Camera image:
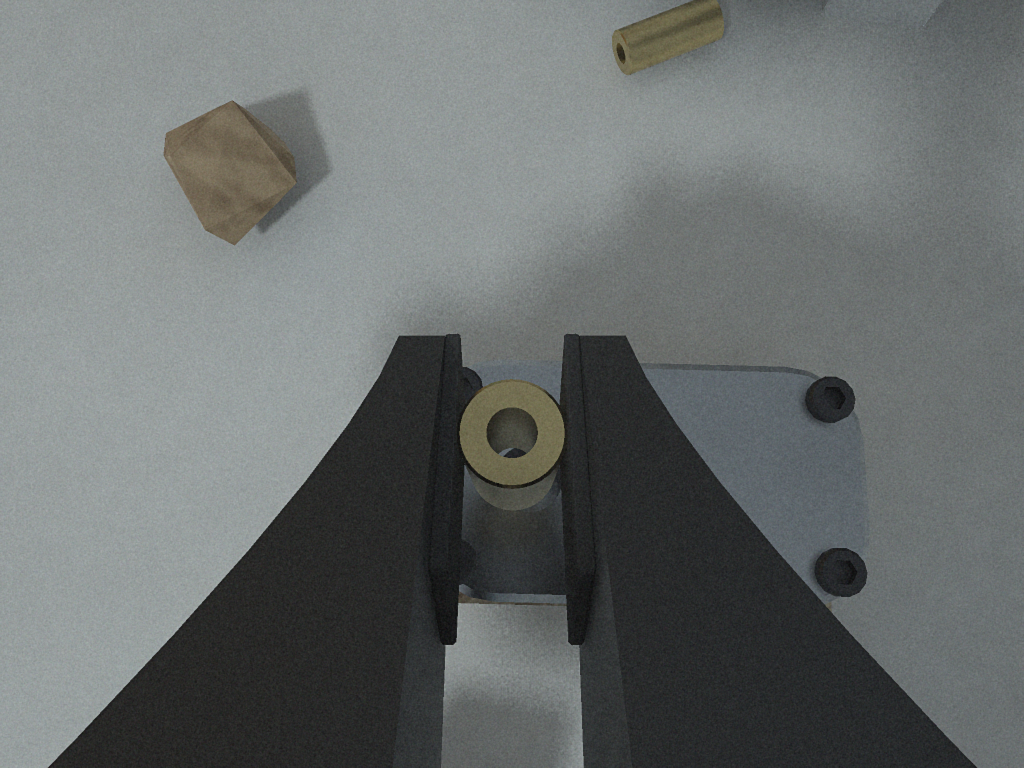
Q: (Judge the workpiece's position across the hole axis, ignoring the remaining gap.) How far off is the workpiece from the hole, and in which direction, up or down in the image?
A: 2.1 mm down
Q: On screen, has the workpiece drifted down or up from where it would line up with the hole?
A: Down
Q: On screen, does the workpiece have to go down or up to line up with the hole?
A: Up
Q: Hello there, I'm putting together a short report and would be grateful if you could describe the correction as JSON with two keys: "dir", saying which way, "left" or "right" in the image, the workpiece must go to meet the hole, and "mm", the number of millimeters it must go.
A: {"dir": "right", "mm": 2.4}
